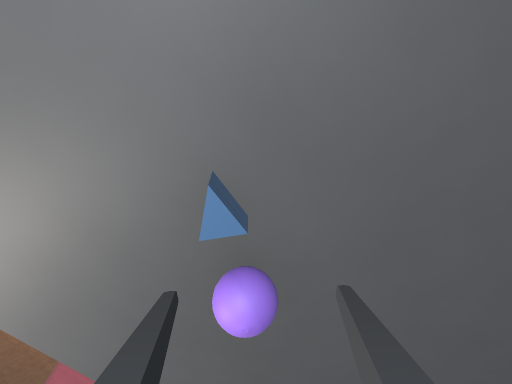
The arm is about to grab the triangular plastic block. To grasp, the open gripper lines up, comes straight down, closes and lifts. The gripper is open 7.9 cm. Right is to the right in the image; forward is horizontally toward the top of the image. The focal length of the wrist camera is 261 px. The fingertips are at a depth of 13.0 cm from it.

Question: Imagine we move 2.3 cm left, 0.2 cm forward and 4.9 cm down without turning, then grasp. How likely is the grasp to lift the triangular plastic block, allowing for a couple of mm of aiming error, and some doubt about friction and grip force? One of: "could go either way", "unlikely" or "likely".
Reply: could go either way

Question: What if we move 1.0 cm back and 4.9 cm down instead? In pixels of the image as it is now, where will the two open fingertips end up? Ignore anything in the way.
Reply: [197, 245] and [313, 242]

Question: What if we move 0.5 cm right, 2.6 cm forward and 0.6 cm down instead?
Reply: [183, 246] and [349, 240]

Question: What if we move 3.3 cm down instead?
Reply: [190, 251] and [320, 247]

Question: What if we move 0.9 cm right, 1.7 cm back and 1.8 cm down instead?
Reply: [203, 289] and [337, 284]

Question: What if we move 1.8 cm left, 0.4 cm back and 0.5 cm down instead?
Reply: [146, 293] and [299, 288]

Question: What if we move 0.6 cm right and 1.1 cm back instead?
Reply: [191, 309] and [343, 304]
